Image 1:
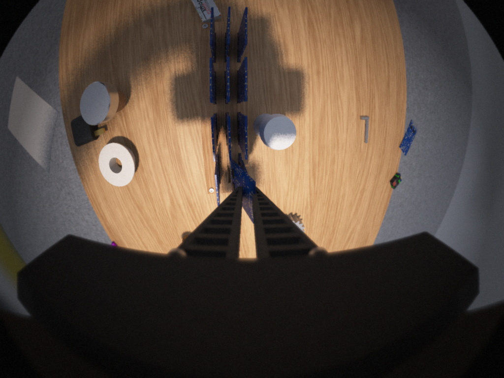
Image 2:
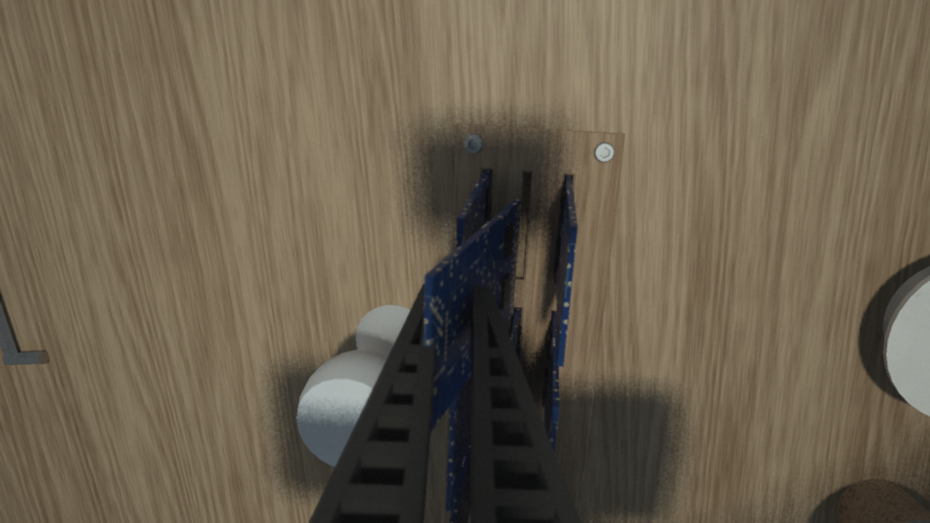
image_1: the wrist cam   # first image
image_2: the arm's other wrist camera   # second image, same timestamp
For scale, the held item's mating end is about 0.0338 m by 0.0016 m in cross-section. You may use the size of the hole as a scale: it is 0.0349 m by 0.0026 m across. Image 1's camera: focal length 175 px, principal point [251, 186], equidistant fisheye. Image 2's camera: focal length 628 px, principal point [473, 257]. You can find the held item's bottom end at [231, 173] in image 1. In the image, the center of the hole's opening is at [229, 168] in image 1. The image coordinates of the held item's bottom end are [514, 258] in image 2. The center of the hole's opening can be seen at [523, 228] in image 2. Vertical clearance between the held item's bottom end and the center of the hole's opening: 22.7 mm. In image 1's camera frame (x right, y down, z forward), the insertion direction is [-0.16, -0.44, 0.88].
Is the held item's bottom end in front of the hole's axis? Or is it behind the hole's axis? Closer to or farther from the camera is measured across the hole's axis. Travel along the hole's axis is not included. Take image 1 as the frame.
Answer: in front
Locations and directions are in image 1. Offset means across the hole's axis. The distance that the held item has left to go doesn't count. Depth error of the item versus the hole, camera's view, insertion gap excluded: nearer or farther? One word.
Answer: nearer
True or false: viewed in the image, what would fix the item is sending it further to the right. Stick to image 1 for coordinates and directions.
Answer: False
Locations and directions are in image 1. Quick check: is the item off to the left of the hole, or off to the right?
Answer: It's off to the right.
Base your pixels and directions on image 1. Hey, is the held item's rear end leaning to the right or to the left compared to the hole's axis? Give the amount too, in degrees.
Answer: right, 12°
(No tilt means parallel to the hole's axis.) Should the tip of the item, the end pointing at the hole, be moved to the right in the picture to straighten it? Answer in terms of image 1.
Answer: Yes
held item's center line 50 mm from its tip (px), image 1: [248, 196]
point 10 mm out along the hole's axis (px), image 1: [229, 171]
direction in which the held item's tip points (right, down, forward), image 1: [-0.36, -0.40, 0.85]
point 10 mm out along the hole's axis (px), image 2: [522, 236]
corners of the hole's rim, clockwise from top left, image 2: [523, 172], [532, 173], [523, 280], [515, 280]
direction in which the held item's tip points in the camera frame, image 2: [0.32, -0.30, 0.90]
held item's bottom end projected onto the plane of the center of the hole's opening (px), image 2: [518, 235]
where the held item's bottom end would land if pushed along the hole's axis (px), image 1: [230, 166]
